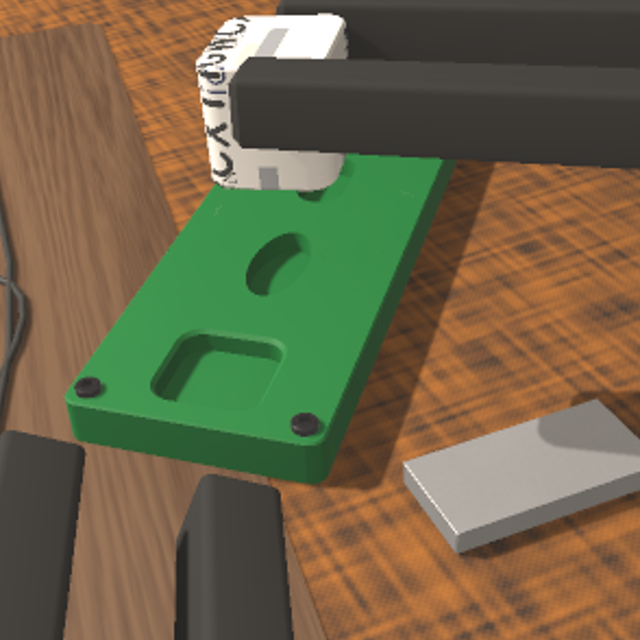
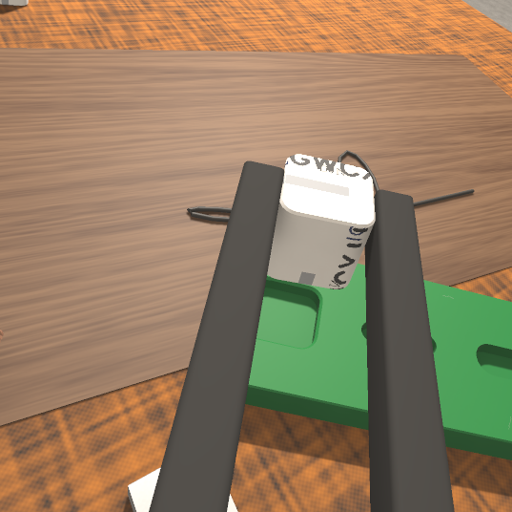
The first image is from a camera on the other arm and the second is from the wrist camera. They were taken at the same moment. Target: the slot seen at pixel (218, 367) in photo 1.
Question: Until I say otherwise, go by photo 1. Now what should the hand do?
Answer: Roll the held piece 4° clockwise, as seen from its back end. Move the held piece 19 mm left and 9 mm away from the camera. Then guide it straight in.
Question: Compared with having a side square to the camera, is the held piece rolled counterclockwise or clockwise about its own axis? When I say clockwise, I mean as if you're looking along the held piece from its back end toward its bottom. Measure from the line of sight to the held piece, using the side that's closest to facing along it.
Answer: Clockwise
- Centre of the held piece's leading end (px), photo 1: (284, 160)
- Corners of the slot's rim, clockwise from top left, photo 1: (188, 328), (288, 342), (253, 411), (146, 393)
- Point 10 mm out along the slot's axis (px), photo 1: (215, 334)
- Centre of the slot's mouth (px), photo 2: (284, 310)
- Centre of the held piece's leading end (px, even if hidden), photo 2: (308, 251)
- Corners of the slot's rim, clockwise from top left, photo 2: (258, 275), (322, 290), (313, 349), (242, 333)
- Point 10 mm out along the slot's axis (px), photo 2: (289, 295)
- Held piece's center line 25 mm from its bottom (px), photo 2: (329, 188)
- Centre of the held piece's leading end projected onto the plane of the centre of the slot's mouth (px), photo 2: (271, 357)
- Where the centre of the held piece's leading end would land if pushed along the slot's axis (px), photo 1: (297, 382)
